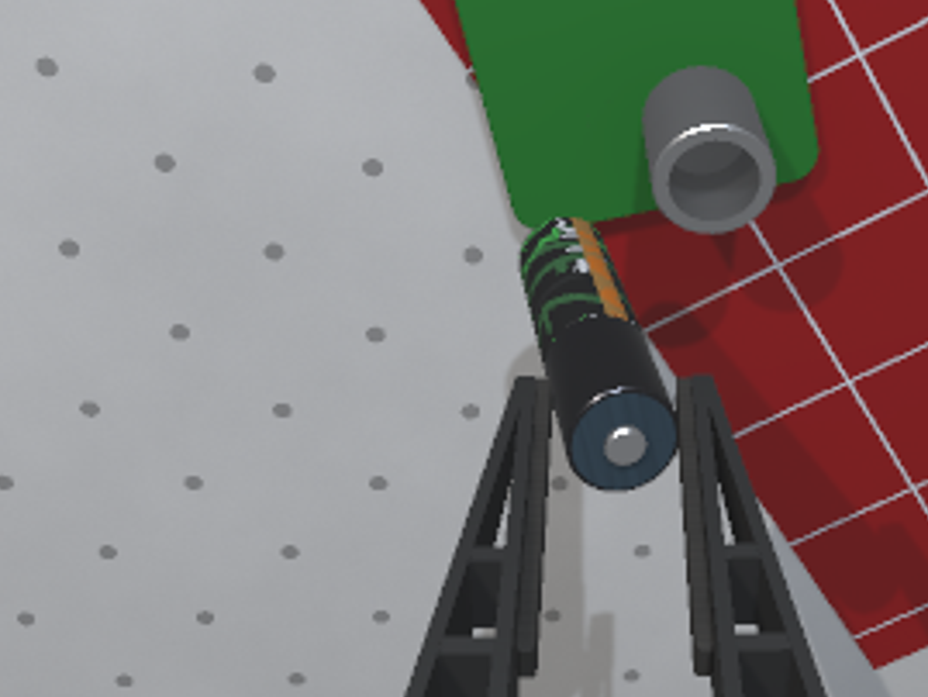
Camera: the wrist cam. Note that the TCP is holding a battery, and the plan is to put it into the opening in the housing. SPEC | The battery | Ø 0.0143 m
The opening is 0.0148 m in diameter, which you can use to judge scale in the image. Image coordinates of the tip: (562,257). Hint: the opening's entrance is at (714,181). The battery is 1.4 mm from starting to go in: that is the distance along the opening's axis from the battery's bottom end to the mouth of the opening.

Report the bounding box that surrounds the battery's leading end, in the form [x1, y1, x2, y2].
[518, 216, 605, 297]
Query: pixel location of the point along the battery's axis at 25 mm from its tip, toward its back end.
(588,336)
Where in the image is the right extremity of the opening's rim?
(760,175)
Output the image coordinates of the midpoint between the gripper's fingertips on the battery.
(614,389)
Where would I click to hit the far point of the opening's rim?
(718,220)
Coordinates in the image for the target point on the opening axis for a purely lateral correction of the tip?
(715,186)
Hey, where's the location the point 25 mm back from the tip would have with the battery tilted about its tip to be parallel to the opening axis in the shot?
(563,359)
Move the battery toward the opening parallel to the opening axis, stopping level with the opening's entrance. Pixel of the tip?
(562,252)
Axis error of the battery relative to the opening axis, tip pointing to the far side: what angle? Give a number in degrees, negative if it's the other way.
7
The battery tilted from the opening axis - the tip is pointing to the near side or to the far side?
Far side
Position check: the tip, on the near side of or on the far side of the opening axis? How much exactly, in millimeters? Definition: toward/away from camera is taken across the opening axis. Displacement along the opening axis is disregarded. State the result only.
9.6 mm to the far side
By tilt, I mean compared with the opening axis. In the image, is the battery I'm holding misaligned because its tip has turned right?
No
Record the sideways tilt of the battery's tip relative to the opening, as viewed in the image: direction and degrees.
Left, 9°
